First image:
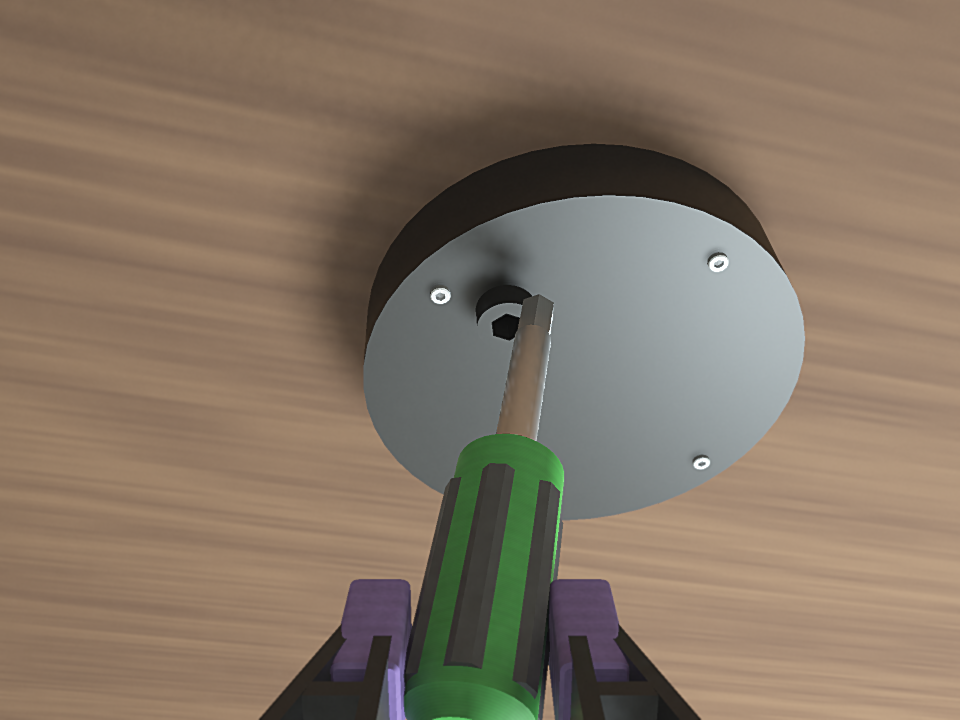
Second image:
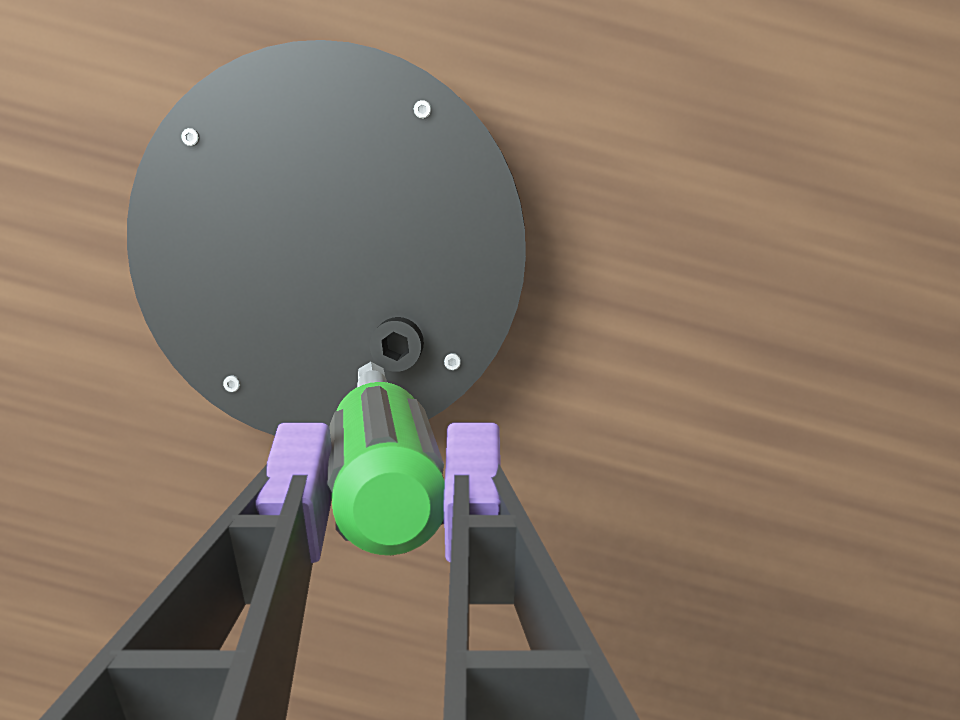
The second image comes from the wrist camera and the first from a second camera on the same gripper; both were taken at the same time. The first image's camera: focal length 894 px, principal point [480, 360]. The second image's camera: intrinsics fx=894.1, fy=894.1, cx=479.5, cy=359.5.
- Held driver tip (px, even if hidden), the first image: [538, 306]
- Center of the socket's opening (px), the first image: [507, 327]
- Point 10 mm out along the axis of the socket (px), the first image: [511, 360]
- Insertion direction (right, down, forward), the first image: [-0.05, -0.67, 0.74]
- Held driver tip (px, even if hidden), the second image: [371, 375]
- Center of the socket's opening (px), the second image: [395, 346]
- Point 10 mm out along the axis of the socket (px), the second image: [389, 354]
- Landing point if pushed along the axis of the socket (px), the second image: [372, 373]
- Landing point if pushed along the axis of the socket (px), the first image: [537, 300]
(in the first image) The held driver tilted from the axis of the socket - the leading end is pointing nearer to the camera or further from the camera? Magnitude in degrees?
2.3° further
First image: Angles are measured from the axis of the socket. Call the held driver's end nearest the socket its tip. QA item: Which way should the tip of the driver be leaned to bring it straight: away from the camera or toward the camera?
The tip should be leaned 2.3° toward the camera.
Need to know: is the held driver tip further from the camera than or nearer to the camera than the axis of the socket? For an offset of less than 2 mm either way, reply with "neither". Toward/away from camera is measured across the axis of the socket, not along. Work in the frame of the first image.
Nearer
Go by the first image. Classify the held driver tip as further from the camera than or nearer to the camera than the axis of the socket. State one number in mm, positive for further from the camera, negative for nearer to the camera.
-6
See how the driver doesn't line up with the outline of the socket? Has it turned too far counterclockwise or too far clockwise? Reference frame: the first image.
clockwise
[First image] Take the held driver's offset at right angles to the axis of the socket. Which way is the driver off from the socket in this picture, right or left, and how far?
Right, 7 mm
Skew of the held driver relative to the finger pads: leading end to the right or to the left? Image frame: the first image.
Right
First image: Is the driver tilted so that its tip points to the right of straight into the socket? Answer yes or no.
yes
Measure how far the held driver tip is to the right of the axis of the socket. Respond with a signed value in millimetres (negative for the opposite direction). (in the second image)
-6
